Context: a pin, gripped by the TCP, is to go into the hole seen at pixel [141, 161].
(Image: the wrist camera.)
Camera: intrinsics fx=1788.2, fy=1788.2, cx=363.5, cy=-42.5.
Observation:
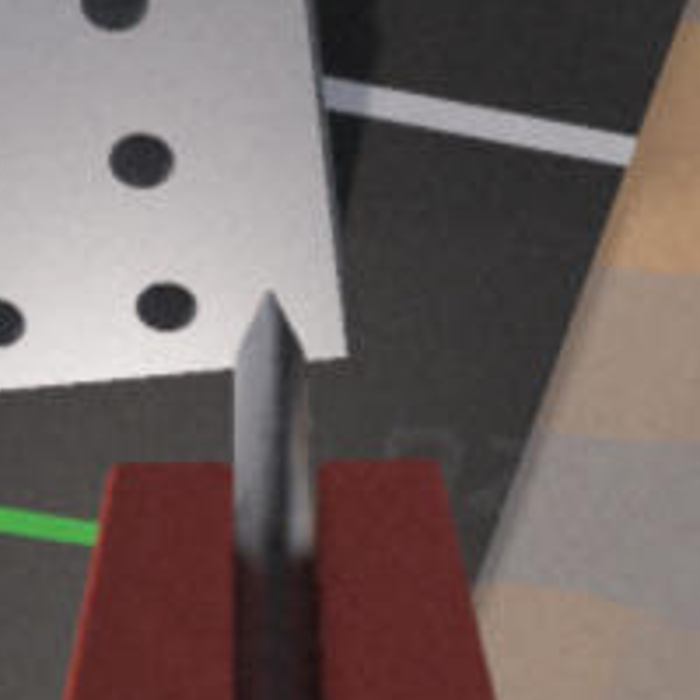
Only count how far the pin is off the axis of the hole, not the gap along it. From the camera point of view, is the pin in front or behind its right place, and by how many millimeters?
In front, 5 mm
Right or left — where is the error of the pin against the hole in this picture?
Right
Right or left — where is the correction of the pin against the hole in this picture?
Left
